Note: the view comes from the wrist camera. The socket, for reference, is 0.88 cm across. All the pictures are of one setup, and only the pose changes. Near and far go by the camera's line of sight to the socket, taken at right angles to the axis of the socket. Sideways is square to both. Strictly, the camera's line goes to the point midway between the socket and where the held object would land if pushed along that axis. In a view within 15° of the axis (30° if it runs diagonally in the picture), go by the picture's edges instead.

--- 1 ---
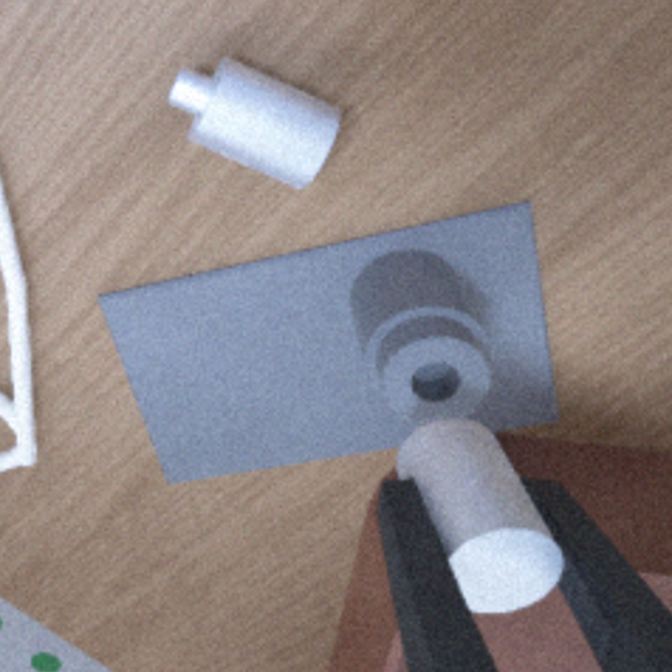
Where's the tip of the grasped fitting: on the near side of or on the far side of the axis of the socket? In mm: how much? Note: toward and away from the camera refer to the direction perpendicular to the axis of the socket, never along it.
3 mm to the far side
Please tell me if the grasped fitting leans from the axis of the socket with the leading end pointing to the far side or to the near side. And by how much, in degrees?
3° to the near side
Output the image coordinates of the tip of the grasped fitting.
(434, 432)

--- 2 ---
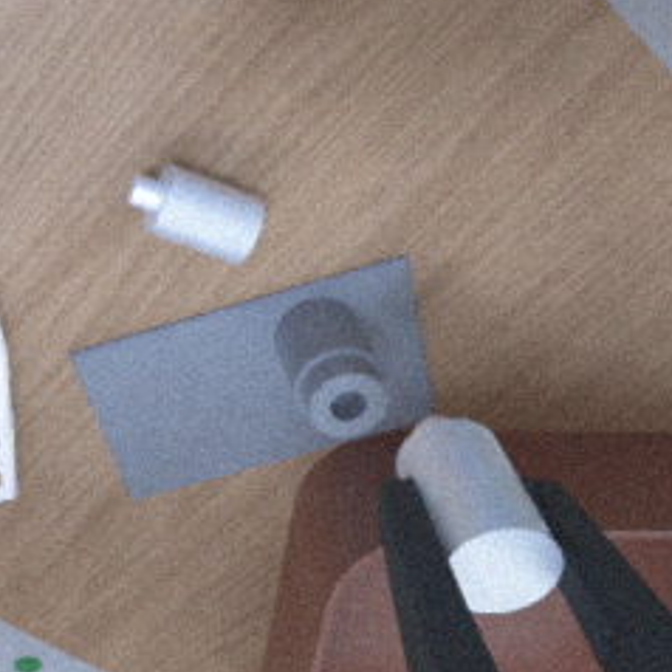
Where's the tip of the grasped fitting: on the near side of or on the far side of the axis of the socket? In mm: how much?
27 mm to the near side
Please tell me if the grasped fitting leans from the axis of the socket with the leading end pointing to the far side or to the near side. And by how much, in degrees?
2° to the far side
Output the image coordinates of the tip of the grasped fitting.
(434, 432)

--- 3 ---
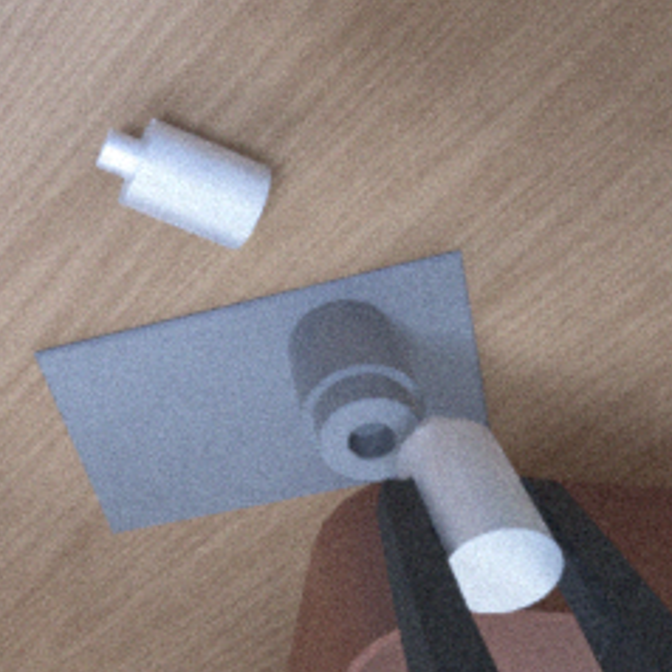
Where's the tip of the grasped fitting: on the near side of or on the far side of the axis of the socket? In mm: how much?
1 mm to the near side
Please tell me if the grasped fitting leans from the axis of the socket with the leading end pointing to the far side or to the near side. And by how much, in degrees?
1° to the near side
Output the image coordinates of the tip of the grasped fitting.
(434, 432)

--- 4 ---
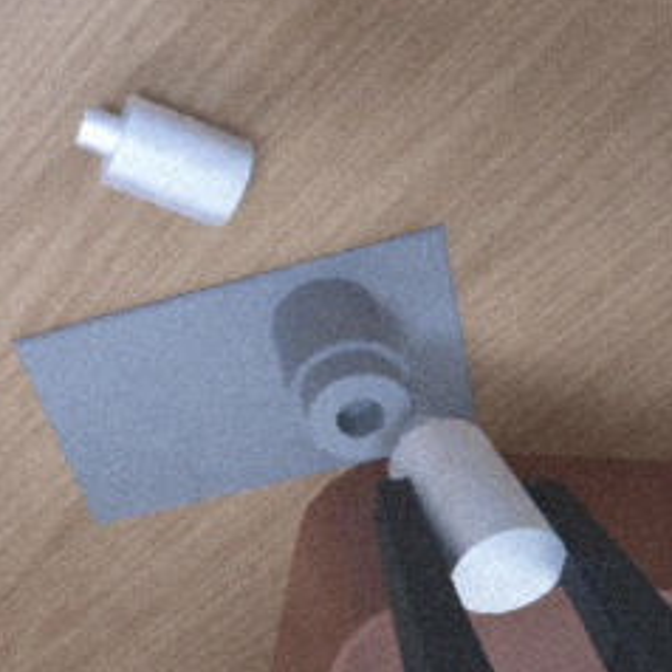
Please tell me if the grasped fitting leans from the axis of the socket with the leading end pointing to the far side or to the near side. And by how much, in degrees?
3° to the near side
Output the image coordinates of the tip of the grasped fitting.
(421, 432)

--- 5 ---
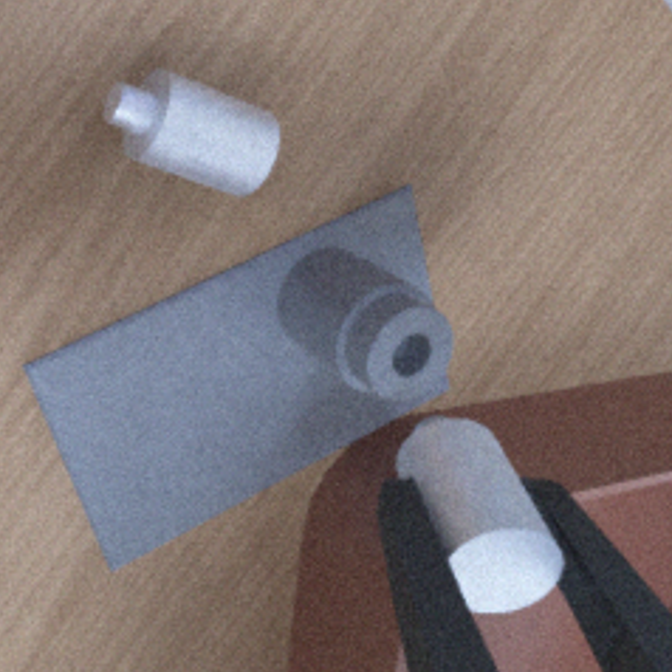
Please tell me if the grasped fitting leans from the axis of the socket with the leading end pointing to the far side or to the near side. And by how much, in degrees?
10° to the far side
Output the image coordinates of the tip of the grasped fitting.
(434, 432)

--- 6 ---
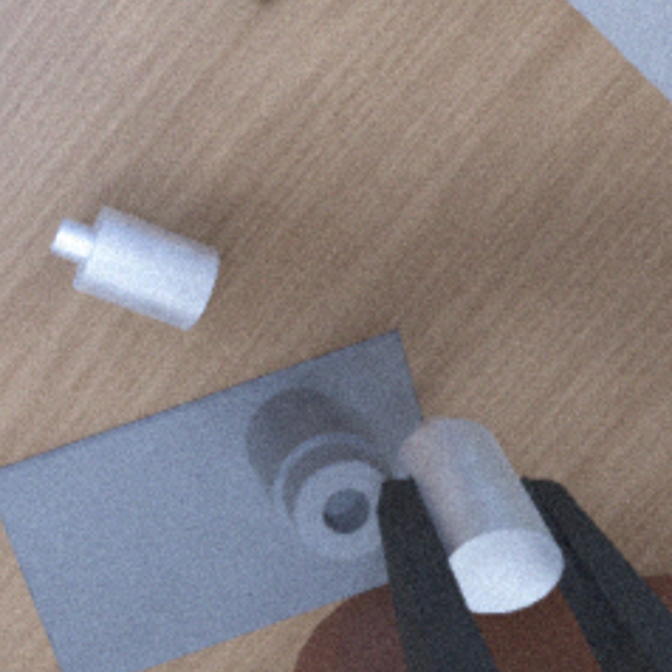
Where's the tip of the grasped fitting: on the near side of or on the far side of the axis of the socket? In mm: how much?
2 mm to the near side
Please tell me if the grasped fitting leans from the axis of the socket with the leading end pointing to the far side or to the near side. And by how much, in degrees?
10° to the near side
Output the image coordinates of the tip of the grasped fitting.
(434, 432)

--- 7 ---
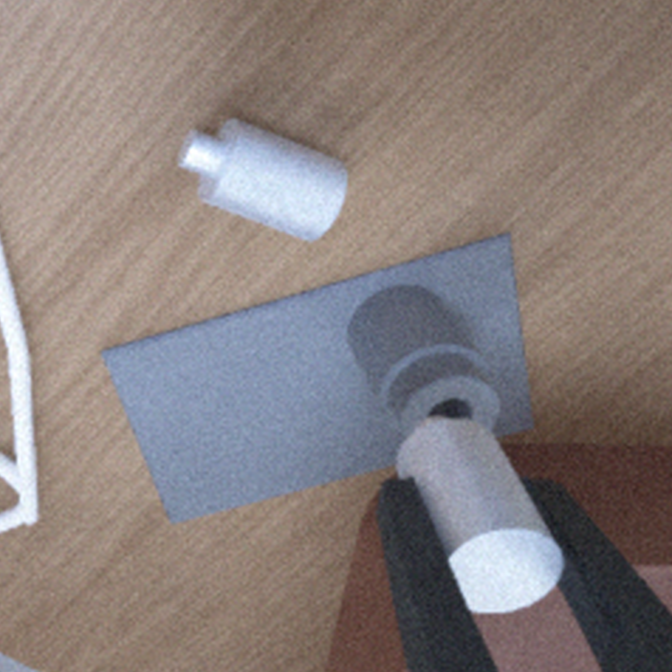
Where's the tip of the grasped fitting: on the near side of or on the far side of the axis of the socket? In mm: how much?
11 mm to the near side
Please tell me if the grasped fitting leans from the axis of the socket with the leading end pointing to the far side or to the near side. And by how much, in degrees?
2° to the far side
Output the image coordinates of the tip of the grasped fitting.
(434, 432)

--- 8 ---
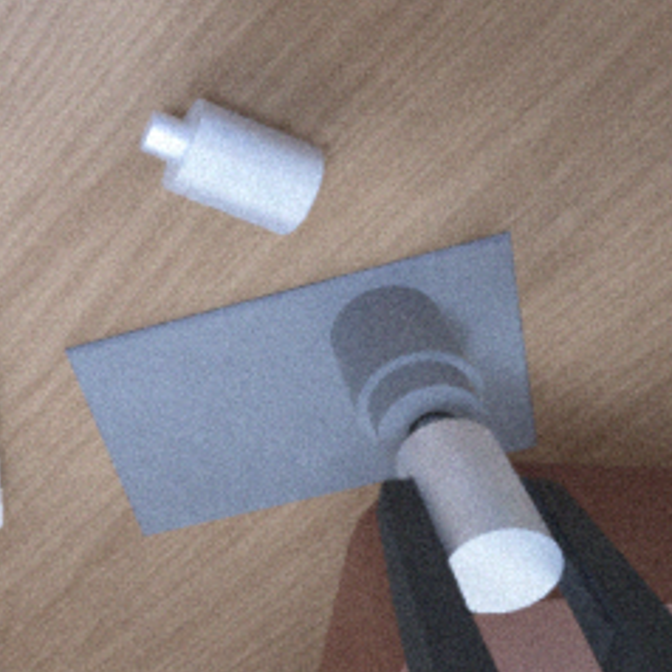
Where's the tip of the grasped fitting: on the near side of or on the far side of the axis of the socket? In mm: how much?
0 mm
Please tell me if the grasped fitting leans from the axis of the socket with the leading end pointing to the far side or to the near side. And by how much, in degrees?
0°
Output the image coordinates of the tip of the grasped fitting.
(434, 432)
